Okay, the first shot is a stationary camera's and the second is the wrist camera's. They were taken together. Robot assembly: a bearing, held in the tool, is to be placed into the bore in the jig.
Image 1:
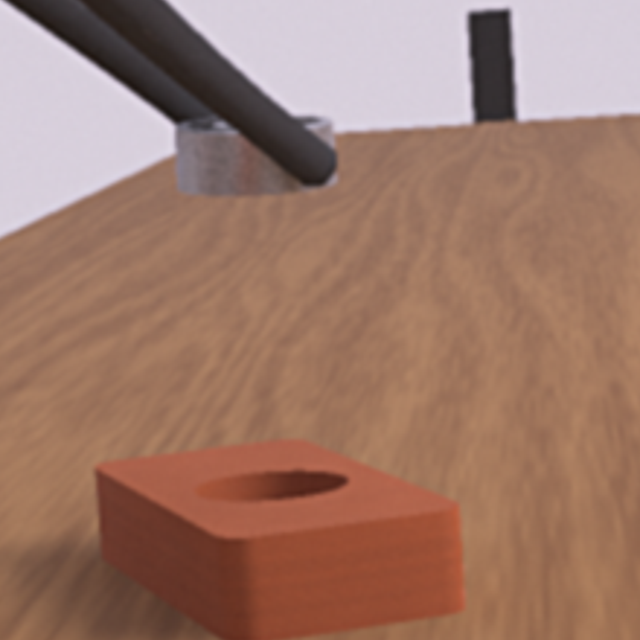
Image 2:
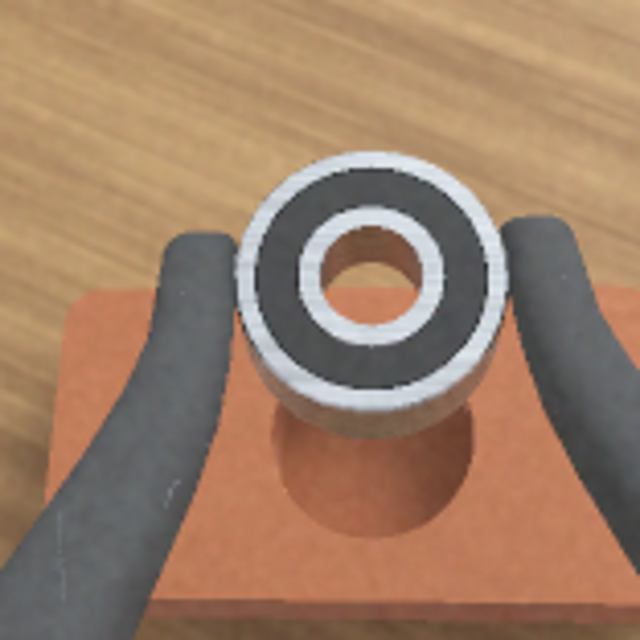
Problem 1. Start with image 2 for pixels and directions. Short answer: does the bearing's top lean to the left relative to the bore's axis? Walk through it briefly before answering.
Bottom at (371, 309)
10 mm back along its center line: (371, 276)
If it were straight, that would be at (364, 277)
The difference has a component of 6.7 px to the right
At about 10.26 px/mm, that's 6.7 / 10.26 = 0.7 mm
Its top leans asin(0.7 / 10) = 4° that way, so its bottom points to the left
Final answer: No
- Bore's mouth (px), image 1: (271, 485)
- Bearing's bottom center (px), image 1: (256, 185)
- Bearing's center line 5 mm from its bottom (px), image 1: (255, 155)
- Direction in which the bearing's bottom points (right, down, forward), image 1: [0.04, 0.98, 0.20]
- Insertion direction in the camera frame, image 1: [0.07, 0.99, 0.14]
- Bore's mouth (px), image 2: (372, 433)
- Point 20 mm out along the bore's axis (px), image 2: (361, 393)
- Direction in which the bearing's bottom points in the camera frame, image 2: [0.02, 0.47, 0.88]
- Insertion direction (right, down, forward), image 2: [0.09, 0.47, 0.88]
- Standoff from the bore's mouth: 52.2 mm
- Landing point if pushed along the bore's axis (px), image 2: (397, 433)
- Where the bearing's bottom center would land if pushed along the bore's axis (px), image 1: (277, 488)
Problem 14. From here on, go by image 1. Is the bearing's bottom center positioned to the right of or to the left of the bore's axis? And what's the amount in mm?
1.0 mm right
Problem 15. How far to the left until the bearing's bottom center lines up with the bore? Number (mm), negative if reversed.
1.0
